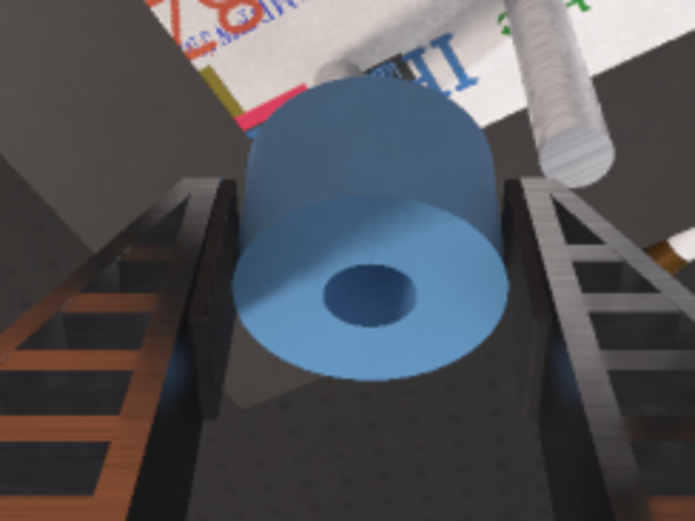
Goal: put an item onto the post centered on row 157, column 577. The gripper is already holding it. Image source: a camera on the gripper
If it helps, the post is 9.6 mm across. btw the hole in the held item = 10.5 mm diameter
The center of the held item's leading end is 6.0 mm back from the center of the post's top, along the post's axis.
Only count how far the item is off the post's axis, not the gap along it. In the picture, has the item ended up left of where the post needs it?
Yes

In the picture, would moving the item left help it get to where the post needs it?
No

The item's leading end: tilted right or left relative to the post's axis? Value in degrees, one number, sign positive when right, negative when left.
+1.2

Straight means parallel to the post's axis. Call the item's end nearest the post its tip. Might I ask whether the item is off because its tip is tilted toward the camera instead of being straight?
Yes

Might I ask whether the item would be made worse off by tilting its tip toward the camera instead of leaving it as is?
Yes

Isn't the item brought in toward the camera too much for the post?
Yes

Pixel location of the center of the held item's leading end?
[370, 173]

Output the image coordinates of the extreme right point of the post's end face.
[614, 152]

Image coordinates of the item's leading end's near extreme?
[346, 76]

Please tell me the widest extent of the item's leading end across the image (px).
244

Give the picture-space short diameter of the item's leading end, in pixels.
182

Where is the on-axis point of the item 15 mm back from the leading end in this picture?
[370, 261]

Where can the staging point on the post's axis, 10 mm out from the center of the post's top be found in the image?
[589, 203]

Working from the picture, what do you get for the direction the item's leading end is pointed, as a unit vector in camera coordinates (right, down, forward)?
[0.00, -0.71, 0.71]

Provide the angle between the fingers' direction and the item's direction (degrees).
11.4

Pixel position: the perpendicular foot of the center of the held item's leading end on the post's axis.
[584, 184]

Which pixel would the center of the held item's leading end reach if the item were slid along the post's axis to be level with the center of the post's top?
[370, 147]
